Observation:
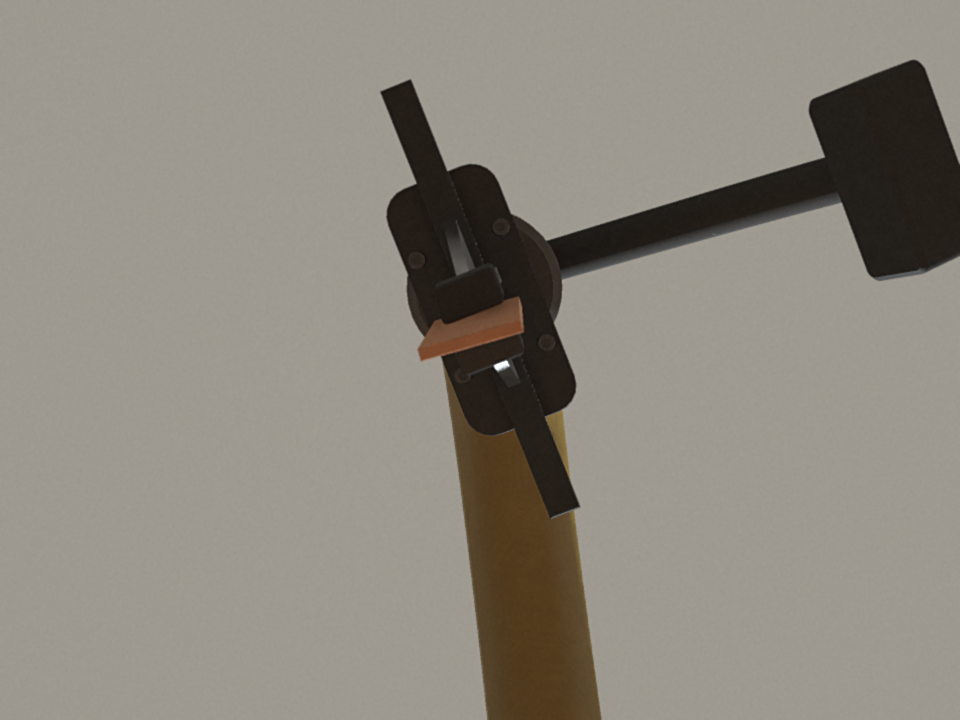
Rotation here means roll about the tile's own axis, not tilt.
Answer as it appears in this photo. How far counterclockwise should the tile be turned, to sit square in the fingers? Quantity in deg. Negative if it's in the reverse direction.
5

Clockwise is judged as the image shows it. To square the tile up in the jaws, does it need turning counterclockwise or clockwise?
counterclockwise

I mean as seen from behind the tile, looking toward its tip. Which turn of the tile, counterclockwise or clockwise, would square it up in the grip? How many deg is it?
5° clockwise

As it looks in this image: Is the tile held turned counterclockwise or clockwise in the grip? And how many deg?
5° clockwise
